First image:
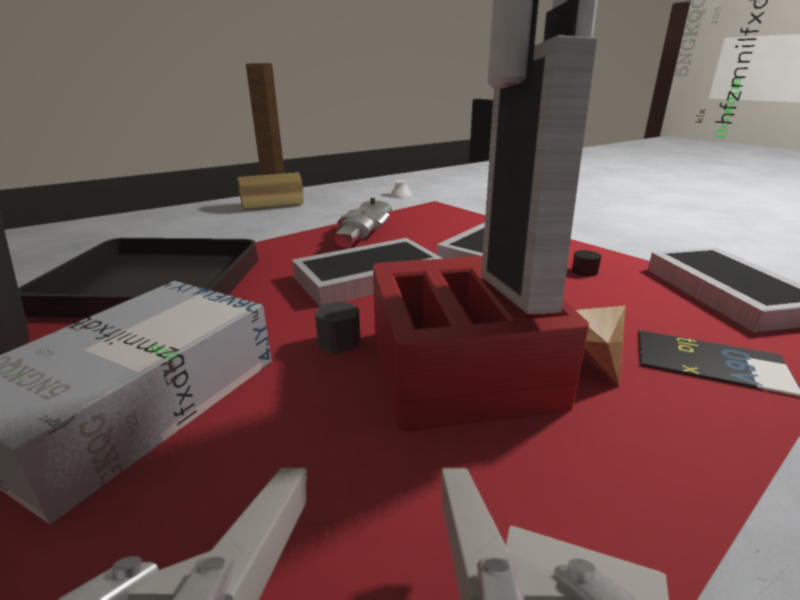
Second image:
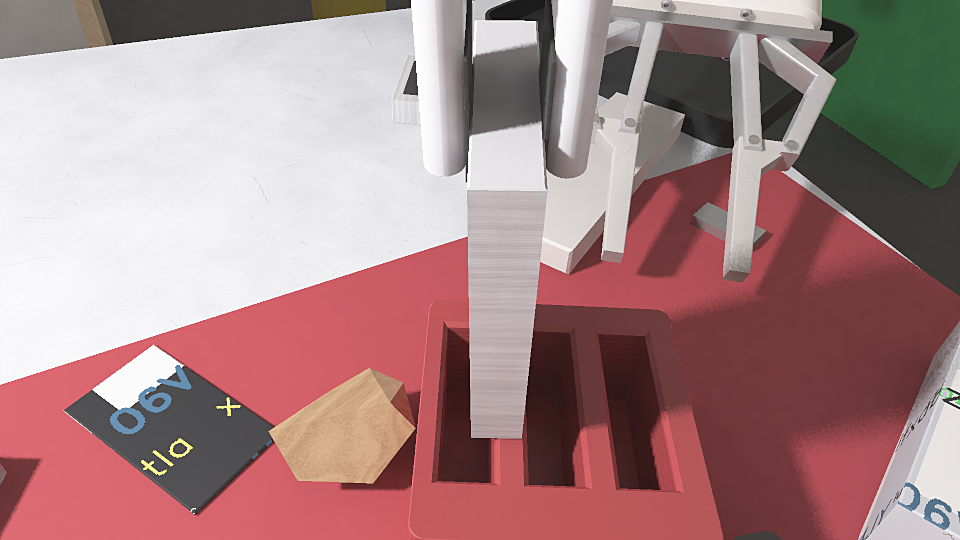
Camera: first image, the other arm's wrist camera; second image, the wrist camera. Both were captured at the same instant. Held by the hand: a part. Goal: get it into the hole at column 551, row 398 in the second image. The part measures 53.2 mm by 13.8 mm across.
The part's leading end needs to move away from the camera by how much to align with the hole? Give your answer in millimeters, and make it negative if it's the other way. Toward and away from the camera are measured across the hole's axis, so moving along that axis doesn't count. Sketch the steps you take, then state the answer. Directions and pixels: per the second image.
The second image: leading end at [496, 356], hole at [551, 398]
The first image: leading end at [516, 292], hole at [471, 292]
Let g be the gap along the axis, d the offset away from the second image's camera, and s the offset to the right in the second image
s ≈ -17.7 mm
In the second image it looks 8.7 mm out along the axis: 0.61 g + 0.79 d + 0.05 s = 8.7
In the first image it looks 1.1 mm out along the axis: 0.91 g - 0.42 d - 0.08 s = 1.1
Solving: g = 3.9 mm, d = 9.1 mm
So: -9.1

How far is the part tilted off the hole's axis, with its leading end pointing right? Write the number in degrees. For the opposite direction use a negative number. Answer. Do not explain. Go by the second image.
1

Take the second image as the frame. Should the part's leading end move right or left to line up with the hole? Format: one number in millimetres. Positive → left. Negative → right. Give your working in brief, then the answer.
Leading end at [496, 356], hole at [551, 398]
Gap along the axis ≈ 3.8 mm
Pushed straight in, it lands at [495, 364]
Its miss has a component of 60.1 px left
Scale that way ≈ 3.4 px/mm
Offset = 60.1 / 3.4 = 17.7 mm
So: -17.7

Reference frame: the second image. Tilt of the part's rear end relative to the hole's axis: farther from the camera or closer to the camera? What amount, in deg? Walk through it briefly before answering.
Leading end at [496, 356]
50 mm back along its center line: [501, 244]
If it were straight, that would be at [509, 226]
The difference has a component of 17.8 px closer to the camera
At about 2.61 px/mm, that's 17.8 / 2.61 = 6.8 mm
Its rear end leans asin(6.8 / 50) = 8° that way, so its leading end points farther from the camera
So: 8° closer
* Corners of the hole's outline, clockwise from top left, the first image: [440, 270], [469, 268], [509, 319], [474, 322]
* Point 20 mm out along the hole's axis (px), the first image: [474, 250]
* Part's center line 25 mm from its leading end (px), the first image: [521, 235]
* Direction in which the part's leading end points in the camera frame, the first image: [-0.01, 0.95, 0.32]
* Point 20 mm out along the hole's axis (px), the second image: [560, 353]
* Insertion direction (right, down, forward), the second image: [-0.05, 0.73, 0.68]
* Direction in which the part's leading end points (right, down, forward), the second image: [0.00, 0.64, 0.77]
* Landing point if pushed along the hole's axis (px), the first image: [515, 300]
